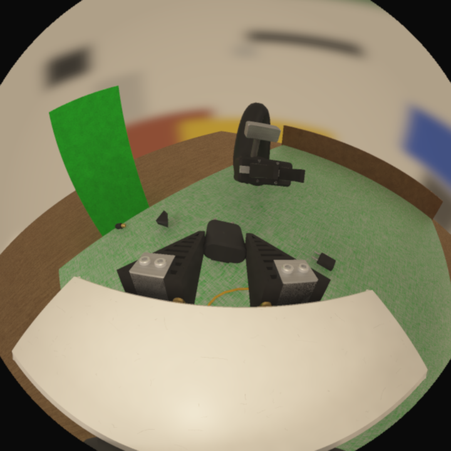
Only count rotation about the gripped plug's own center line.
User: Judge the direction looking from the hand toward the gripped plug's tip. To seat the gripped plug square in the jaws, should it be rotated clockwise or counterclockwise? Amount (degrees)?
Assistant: counterclockwise, 12°

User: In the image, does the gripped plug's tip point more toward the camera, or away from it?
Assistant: away
